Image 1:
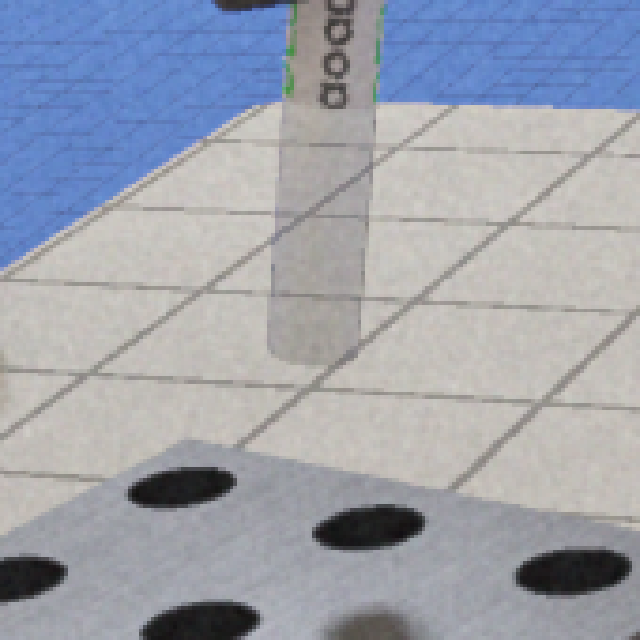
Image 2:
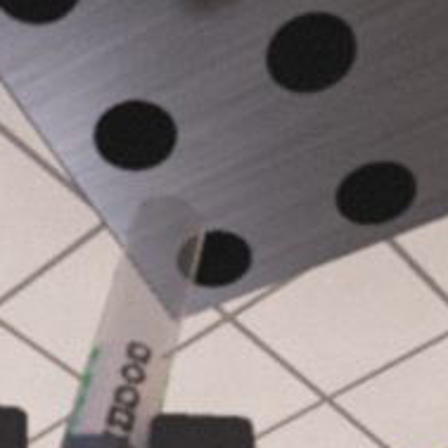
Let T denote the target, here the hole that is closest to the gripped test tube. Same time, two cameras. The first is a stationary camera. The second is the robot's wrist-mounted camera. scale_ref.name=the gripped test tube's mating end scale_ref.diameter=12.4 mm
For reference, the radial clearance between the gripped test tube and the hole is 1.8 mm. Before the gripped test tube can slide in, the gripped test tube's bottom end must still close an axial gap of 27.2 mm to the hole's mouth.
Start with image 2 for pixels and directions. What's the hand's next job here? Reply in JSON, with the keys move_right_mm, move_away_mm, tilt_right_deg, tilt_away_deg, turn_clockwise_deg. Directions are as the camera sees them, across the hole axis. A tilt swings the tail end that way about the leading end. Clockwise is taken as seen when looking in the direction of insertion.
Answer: {"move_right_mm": -5.4, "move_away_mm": 1.0, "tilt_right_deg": 12, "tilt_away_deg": 0, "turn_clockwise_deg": 0}
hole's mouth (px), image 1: (369, 527)
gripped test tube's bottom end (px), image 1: (312, 356)
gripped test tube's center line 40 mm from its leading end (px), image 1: (333, 60)
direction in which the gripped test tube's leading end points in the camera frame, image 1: [-0.11, 0.93, 0.36]
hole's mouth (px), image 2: (135, 136)
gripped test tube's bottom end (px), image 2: (169, 222)
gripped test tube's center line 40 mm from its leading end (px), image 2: (121, 395)
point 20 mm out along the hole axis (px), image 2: (136, 202)
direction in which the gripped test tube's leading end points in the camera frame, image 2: [0.21, -0.72, 0.67]
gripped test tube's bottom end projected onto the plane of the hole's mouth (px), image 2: (163, 130)
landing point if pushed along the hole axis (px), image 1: (337, 540)
